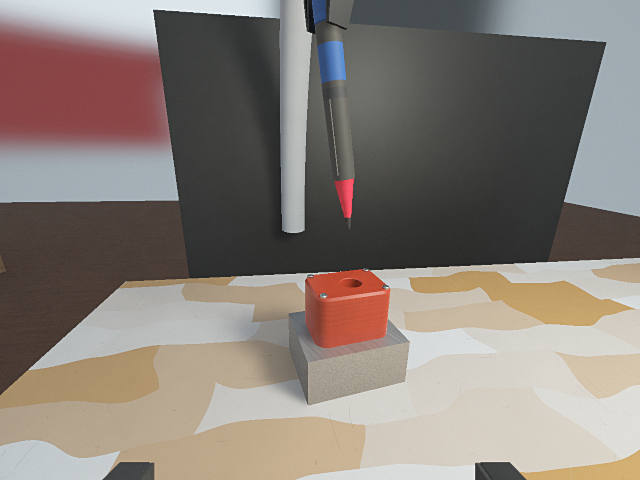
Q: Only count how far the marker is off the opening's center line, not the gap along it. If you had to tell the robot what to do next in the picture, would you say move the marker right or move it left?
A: I'd say move it right.
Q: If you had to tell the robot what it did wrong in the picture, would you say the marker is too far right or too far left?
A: I'd say it's too far left.
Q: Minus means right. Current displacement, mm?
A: 3 mm
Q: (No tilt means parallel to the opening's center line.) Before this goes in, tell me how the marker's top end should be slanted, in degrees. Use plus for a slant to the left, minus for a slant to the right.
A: -8.1°
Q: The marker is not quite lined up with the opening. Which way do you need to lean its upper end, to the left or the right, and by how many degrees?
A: To the right, 8.1°
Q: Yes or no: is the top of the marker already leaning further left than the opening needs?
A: yes
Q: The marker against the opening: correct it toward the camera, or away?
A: away
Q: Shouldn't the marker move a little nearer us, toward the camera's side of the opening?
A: No
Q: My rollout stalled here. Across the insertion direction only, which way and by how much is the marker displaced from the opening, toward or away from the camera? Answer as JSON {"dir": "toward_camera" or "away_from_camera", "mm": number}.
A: {"dir": "toward_camera", "mm": 3}
